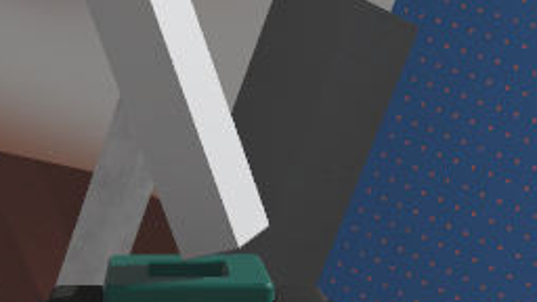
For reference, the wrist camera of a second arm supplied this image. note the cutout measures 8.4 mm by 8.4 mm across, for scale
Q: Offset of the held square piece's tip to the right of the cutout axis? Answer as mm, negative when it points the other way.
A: 4

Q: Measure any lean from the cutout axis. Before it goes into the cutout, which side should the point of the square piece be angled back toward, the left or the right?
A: It should be angled back toward the left.

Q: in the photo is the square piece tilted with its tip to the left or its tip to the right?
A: right

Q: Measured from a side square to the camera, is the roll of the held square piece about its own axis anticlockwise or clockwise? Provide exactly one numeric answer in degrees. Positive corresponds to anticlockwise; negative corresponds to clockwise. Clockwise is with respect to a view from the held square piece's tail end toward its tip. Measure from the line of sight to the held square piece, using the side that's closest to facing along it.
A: -33

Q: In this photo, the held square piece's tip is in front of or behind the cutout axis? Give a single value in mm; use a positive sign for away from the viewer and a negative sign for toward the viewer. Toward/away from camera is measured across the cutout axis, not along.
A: 1

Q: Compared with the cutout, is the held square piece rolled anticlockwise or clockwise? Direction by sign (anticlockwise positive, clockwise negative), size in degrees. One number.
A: -33
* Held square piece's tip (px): (226, 243)
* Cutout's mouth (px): (186, 268)
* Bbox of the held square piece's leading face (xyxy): [183, 226, 269, 261]
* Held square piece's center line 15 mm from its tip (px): (178, 111)
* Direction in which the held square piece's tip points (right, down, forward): [0.34, 0.90, 0.26]
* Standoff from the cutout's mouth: 3 mm
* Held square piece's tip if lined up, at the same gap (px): (186, 244)
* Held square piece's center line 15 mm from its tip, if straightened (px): (227, 102)
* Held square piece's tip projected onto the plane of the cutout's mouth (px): (226, 267)
